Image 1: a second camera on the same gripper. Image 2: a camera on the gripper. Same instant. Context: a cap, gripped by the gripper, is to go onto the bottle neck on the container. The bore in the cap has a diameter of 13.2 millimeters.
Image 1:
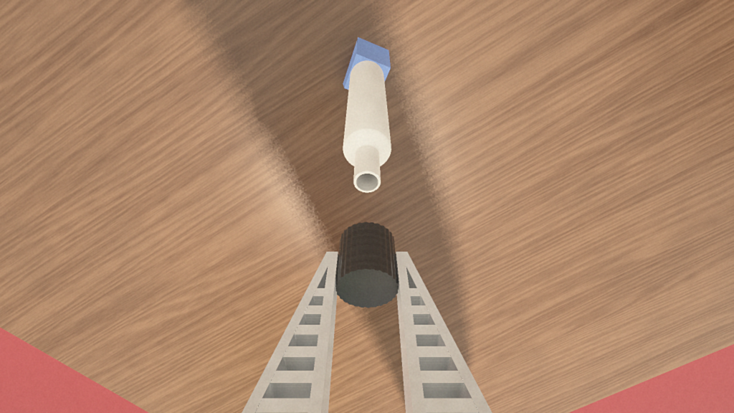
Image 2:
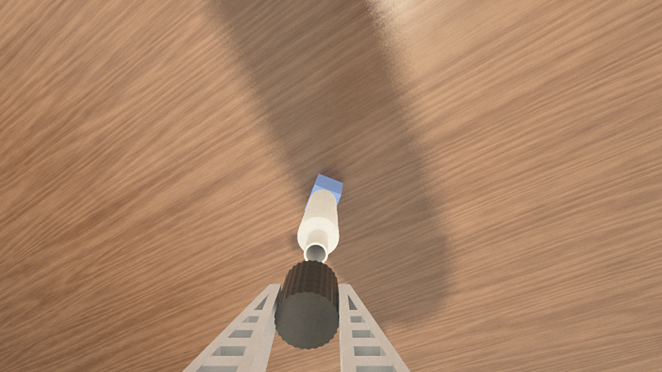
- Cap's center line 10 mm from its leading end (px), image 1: (367, 264)
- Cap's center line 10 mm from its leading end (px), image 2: (309, 301)
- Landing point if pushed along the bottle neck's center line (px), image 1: (367, 185)
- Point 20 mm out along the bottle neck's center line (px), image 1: (367, 216)
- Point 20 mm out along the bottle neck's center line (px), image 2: (313, 273)

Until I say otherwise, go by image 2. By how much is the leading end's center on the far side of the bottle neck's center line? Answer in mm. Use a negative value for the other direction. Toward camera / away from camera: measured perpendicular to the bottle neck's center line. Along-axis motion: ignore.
-1.4
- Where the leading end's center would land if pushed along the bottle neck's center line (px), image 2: (315, 251)
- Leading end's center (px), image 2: (311, 284)
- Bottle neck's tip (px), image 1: (367, 182)
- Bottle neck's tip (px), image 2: (315, 254)
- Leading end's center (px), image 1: (367, 242)

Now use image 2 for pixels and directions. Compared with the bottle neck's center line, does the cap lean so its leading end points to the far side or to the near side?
Near side

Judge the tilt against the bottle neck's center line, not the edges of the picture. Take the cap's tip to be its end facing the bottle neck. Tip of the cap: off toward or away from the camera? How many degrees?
Toward, 3°
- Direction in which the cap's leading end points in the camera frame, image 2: [0.00, -0.21, 0.98]
